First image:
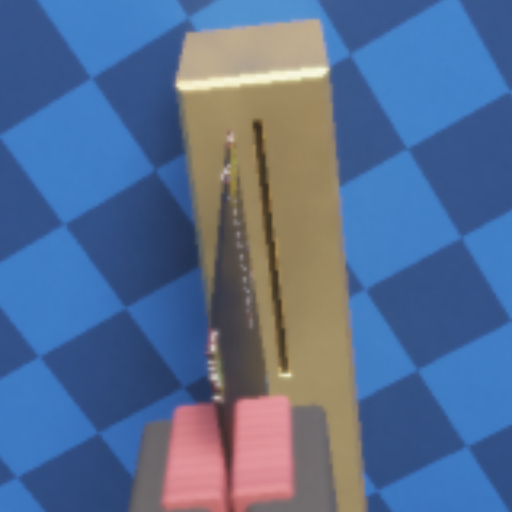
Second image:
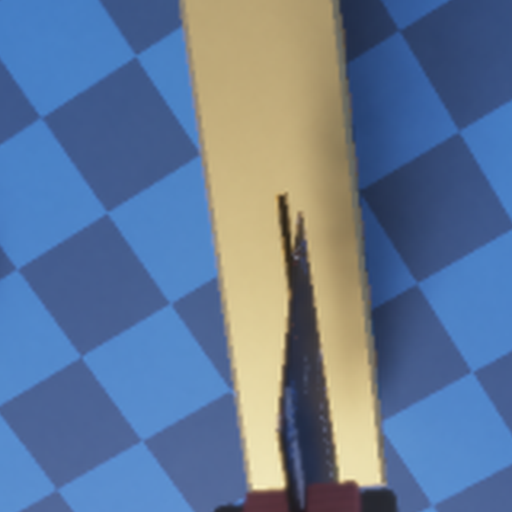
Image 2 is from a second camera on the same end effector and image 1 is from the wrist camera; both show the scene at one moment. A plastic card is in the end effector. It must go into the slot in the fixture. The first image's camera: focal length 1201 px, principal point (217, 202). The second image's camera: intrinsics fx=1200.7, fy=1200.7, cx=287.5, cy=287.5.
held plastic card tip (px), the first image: (249, 265)
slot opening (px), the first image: (271, 254)
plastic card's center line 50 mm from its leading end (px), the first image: (245, 399)
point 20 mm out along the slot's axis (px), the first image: (272, 301)
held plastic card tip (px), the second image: (319, 346)
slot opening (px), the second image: (297, 329)
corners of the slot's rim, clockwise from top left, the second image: (277, 197), (286, 196), (316, 451), (308, 451)
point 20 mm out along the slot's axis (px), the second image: (293, 368)
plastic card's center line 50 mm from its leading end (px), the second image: (315, 478)
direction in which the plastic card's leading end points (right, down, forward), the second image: [0.04, -0.35, 0.93]
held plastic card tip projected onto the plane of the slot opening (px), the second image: (319, 333)
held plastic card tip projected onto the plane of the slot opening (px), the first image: (249, 249)

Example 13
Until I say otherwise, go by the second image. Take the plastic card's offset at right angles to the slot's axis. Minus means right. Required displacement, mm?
4.4 mm

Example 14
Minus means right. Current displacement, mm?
-4.4 mm

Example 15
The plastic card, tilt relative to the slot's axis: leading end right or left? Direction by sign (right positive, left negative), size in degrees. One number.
0
